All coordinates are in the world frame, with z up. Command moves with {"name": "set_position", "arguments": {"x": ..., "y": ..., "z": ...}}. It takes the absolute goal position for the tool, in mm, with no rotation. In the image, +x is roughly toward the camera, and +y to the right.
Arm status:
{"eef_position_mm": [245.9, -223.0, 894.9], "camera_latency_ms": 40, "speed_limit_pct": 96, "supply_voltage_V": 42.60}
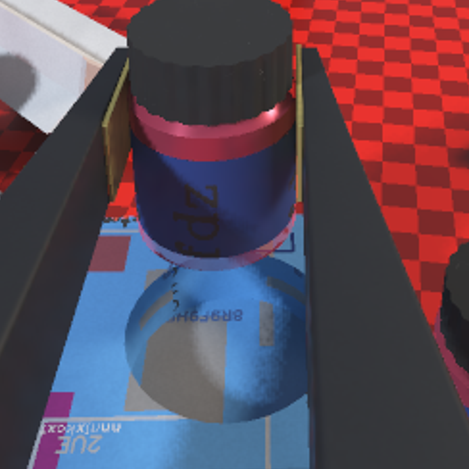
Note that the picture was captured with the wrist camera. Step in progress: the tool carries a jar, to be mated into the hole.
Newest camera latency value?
40 ms
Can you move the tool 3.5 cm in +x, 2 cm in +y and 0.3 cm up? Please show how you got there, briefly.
Now at [245.9, -223.0, 894.9]
Move by [35.0, 20.0, 3.0]
x: 245.9 + 35.0 = 280.9
y: -223.0 + 20.0 = -203.0
z: 894.9 + 3.0 = 897.9
Final answer: {"name": "set_position", "arguments": {"x": 280.9, "y": -203.0, "z": 897.9}}
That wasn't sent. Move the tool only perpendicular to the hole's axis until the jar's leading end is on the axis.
{"name": "set_position", "arguments": {"x": 262.6, "y": -219.9, "z": 894.9}}
